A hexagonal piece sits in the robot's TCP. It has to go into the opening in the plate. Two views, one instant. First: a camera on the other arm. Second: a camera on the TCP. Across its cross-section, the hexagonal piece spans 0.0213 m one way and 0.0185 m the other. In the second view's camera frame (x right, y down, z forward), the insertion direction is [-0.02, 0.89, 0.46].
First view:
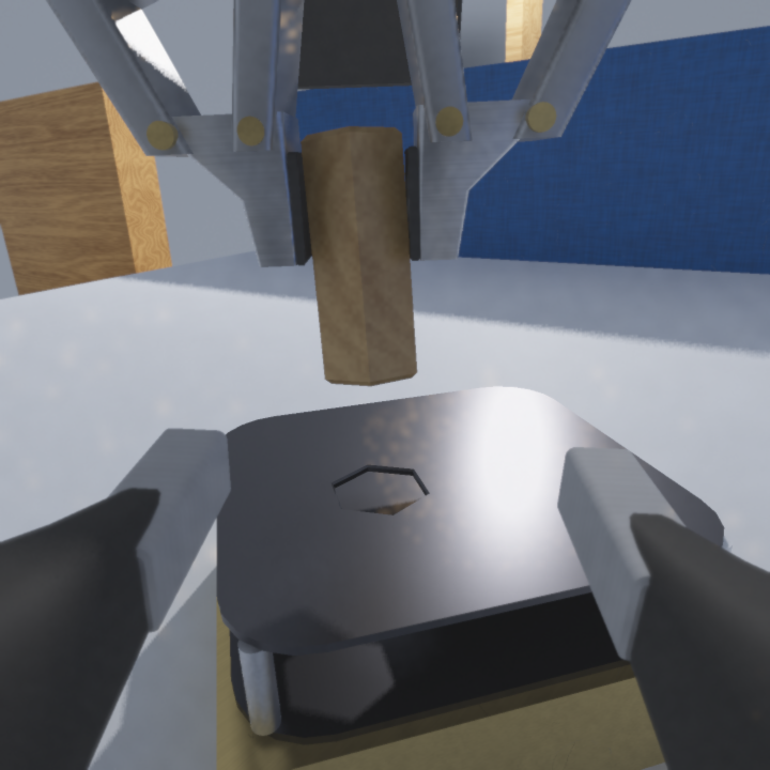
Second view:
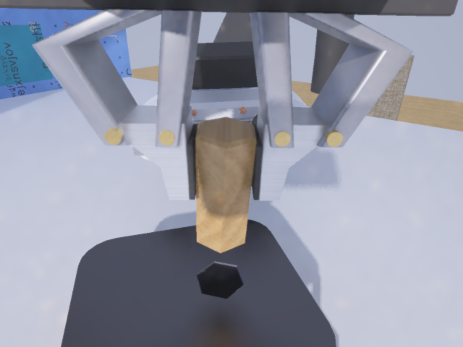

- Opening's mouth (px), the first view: [379, 487]
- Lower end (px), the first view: [372, 376]
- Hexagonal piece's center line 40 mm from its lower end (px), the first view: [355, 173]
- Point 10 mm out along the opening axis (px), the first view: [377, 447]
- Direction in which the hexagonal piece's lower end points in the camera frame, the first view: [0.08, 0.97, 0.23]
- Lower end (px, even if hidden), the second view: [220, 234]
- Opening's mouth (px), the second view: [220, 278]
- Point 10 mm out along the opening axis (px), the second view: [220, 261]
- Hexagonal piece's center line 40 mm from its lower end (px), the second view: [225, 147]
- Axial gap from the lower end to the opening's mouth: 26 mm
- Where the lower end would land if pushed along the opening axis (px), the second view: [220, 281]
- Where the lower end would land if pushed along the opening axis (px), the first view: [377, 484]
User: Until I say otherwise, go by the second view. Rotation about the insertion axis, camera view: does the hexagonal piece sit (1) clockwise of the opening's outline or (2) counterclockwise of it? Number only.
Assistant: 1
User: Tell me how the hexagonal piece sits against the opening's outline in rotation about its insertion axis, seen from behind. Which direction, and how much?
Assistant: Clockwise, 15 degrees
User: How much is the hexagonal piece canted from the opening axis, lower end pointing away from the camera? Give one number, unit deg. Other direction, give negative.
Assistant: 7
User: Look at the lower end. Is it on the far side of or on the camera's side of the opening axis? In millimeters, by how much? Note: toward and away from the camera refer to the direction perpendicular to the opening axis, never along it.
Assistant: Camera's side, 1 mm
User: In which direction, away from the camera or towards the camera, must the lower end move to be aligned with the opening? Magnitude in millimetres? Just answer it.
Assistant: Away, 1 mm
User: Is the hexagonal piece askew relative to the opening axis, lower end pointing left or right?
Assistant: Left
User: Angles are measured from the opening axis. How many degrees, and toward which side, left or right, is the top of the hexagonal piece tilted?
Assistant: 2 degrees, right
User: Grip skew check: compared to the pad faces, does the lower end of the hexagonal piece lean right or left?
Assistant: Left
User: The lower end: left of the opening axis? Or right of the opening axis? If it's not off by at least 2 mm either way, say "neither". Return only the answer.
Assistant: neither
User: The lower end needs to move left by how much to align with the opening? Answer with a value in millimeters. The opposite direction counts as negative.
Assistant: 0
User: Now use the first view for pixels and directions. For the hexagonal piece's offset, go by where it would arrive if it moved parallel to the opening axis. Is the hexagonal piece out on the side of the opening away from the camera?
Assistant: Yes
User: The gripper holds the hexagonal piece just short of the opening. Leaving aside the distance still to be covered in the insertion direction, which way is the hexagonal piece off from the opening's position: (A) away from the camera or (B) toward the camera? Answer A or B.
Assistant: A
